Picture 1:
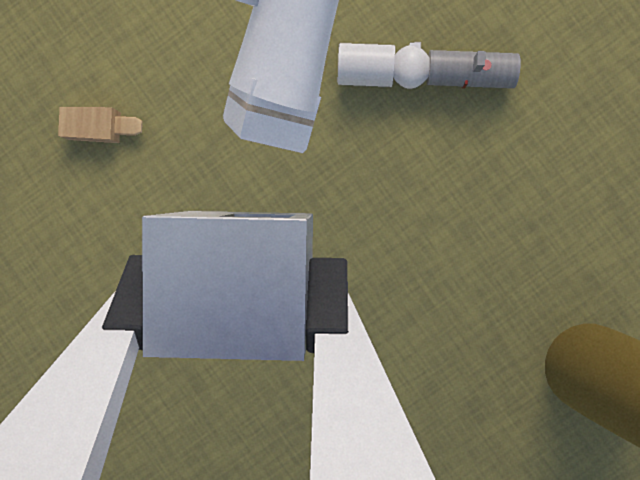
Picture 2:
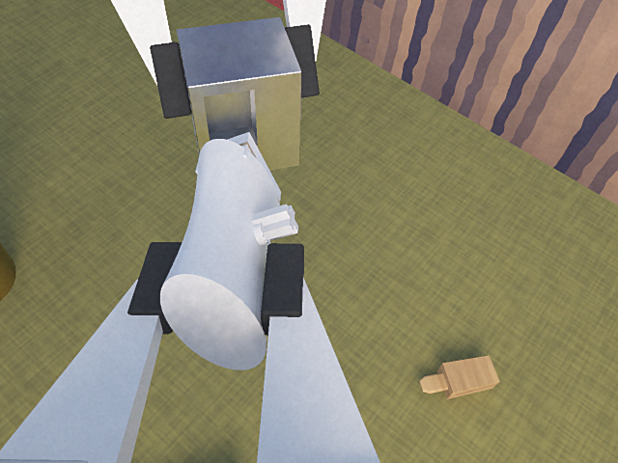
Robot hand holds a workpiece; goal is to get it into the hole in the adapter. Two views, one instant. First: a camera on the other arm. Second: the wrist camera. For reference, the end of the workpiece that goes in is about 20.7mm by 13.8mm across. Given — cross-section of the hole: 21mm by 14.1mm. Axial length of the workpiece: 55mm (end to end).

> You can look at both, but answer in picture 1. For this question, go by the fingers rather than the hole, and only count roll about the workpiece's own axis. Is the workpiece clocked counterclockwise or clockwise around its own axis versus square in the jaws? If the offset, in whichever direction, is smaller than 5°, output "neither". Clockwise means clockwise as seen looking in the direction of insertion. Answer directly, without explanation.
Counterclockwise
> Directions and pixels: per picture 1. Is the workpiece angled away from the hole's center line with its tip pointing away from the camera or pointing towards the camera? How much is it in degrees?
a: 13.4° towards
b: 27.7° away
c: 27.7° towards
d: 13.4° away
d
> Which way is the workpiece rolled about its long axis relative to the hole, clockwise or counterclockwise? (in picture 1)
Counterclockwise
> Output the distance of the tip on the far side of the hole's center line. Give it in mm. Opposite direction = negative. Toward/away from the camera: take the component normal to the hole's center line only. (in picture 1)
2.0
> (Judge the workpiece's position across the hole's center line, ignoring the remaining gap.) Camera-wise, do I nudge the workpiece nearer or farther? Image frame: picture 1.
nearer
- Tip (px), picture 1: [261, 136]
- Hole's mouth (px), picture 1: [259, 215]
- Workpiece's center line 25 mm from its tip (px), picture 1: [292, 16]
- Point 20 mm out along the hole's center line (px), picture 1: [260, 120]
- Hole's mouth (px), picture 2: [231, 122]
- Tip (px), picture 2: [242, 168]
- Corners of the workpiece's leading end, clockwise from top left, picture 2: [204, 147], [249, 131], [279, 188], [237, 201]
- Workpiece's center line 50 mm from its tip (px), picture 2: [218, 305]
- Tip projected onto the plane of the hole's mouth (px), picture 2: [232, 127]
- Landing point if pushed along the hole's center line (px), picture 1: [260, 215]
